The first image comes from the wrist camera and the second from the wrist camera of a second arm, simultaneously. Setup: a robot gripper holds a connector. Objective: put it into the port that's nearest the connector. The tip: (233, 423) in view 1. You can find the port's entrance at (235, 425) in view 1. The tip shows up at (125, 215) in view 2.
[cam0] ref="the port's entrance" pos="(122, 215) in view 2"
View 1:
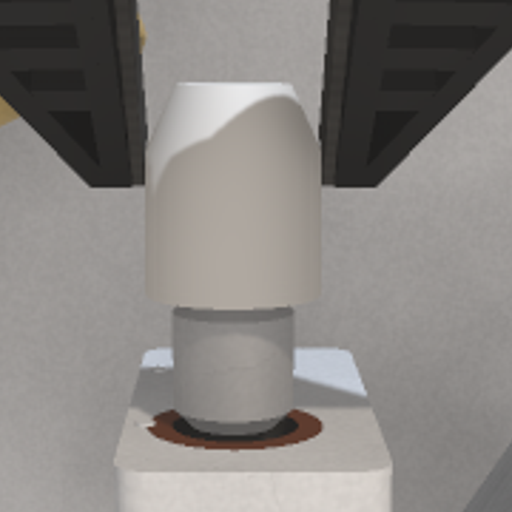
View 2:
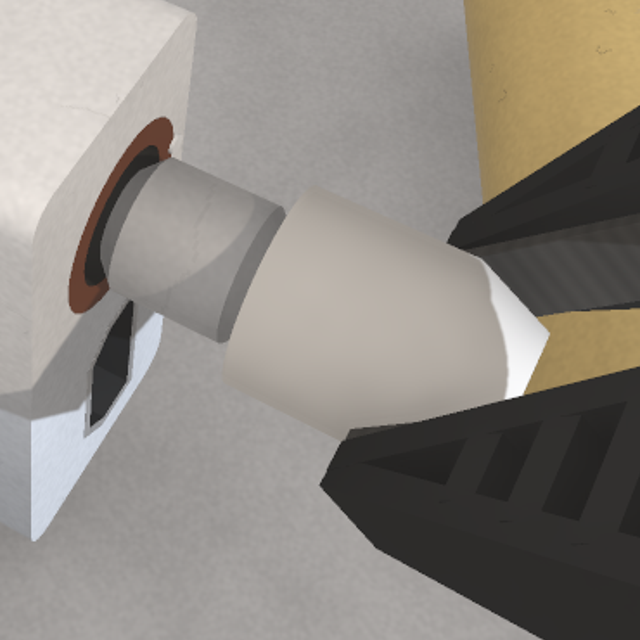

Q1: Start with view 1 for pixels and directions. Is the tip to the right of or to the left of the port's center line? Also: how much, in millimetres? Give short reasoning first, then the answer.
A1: Tip at (233, 423), port at (235, 425)
Gap along the axis ≈ 0.2 mm
Pushed straight in, it lands at (233, 425)
Its miss has a component of 1.8 px to the left
Scale that way ≈ 9.45 px/mm
Offset = 1.8 / 9.45 = 0.2 mm
Final answer: 0.2 mm left

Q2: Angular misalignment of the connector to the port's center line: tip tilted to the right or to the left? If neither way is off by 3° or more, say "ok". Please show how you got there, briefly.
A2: Tip at (233, 423)
30 mm back along its center line: (233, 138)
If it were straight, that would be at (233, 138)
The difference has a component of 0.1 px to the left
At about 9.81 px/mm, that's 0.1 / 9.81 = 0.0 mm
Its back end leans asin(0.0 / 30) = 0° that way
Final answer: ok

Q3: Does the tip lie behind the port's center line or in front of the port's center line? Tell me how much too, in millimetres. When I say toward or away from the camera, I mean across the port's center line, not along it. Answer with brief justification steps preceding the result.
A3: View 1: tip at (233, 423), port at (235, 425)
View 2: tip at (125, 215), port at (122, 215)
Let g be the gap along the axis, d the offset away from view 1's camera, and s the offset to the right in view 1
s ≈ -0.2 mm
In view 1 it looks 0.2 mm out along the axis: 0.96 g + 0.27 d = 0.2
In view 2 it looks -0.1 mm across the axis (down is positive): 0.56 d + 0.83 s = -0.1
Solving: g = 0.2 mm, d = 0.1 mm
Final answer: 0.1 mm behind
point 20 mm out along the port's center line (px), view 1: (235, 237)
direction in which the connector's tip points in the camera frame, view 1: [0.00, 0.98, 0.20]
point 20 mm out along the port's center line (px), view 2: (334, 316)
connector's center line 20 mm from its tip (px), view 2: (337, 315)
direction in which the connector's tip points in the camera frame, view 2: [-0.86, -0.39, 0.34]
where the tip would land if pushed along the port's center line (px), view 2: (123, 214)
